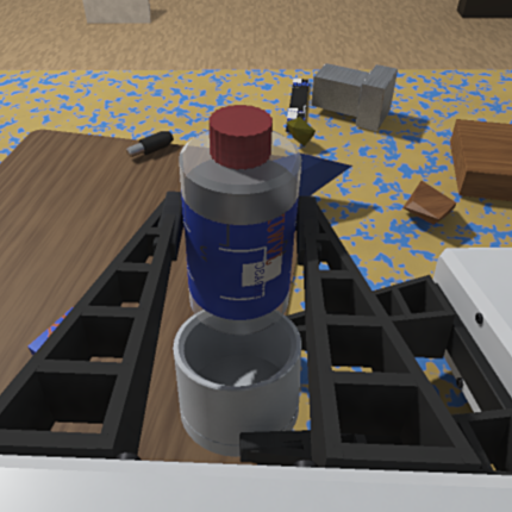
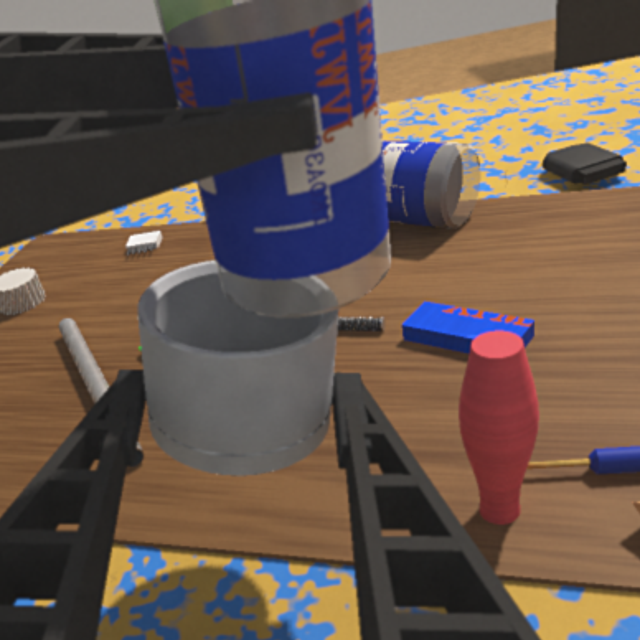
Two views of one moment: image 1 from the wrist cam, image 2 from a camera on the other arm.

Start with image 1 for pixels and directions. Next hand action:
Tilt the held part's rear end 10° to the far side, pivoting on its leading end. Shift the held part 1.3 mm left and 16.2 mm to the near side. Then push it straight in.
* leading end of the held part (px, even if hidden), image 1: [239, 298]
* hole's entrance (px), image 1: [237, 341]
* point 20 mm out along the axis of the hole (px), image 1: [235, 299]
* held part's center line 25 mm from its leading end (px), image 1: [239, 253]
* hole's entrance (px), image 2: [238, 302]
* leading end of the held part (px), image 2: [305, 276]
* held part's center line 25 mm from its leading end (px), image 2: [290, 175]
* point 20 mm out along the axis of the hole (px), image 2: [237, 225]
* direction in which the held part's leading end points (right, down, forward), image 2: [0.18, 0.78, 0.60]
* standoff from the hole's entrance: 8.0 mm
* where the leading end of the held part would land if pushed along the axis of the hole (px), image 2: [304, 306]
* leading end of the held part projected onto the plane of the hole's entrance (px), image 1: [239, 313]
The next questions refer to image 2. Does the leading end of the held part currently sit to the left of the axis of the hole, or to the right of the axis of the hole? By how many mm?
16.2 mm right
